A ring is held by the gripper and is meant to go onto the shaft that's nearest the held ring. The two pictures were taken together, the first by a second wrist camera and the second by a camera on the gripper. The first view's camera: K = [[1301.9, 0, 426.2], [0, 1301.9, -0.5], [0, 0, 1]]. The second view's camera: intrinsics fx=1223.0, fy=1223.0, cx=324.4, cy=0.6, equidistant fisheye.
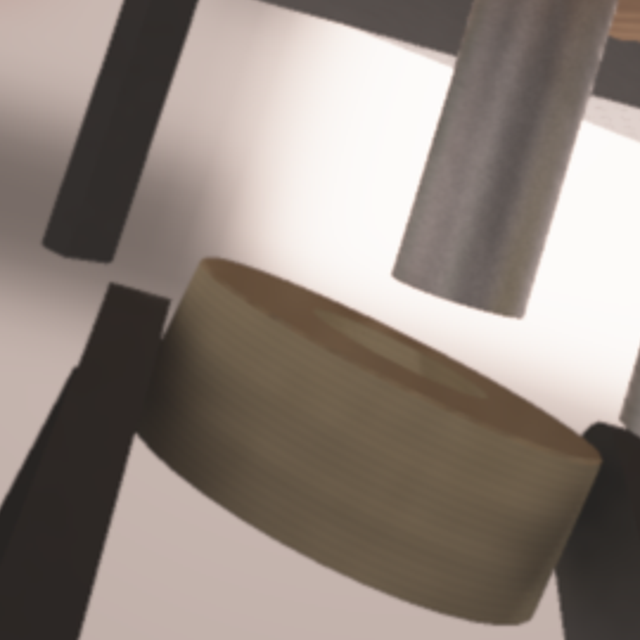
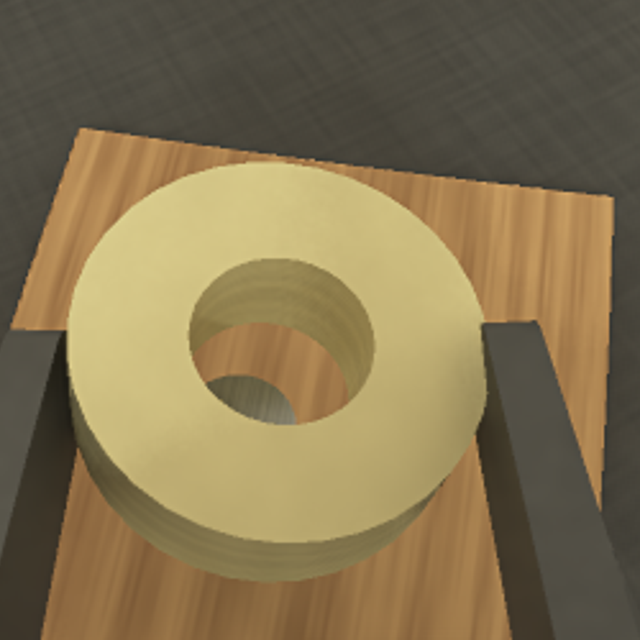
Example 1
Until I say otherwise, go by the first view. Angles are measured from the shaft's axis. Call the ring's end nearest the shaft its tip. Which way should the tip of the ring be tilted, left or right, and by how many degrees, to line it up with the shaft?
Left, 8 degrees
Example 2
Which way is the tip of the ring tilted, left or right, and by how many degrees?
Right, 8 degrees
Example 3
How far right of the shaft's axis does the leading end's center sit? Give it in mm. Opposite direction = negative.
-3
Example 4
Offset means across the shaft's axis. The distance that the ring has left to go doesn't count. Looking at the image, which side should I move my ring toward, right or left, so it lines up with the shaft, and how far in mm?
Right, 3 mm
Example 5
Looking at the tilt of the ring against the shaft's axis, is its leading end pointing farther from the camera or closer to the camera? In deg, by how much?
farther, 3°
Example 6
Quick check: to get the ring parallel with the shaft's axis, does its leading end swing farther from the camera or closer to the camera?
closer
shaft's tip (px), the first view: [457, 296]
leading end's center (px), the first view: [400, 353]
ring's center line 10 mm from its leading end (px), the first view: [343, 473]
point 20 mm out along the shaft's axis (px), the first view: [380, 550]
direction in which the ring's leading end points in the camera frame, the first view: [0.43, -0.89, 0.14]
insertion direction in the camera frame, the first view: [0.30, -0.95, 0.11]
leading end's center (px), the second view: [265, 397]
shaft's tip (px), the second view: [236, 427]
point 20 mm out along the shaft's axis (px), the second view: [220, 329]
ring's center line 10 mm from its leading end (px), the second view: [279, 350]
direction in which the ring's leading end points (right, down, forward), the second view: [-0.15, 0.66, 0.73]
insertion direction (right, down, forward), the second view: [0.00, 0.68, 0.73]
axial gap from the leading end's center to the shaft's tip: 5 mm
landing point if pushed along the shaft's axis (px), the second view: [267, 421]
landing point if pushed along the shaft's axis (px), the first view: [421, 285]
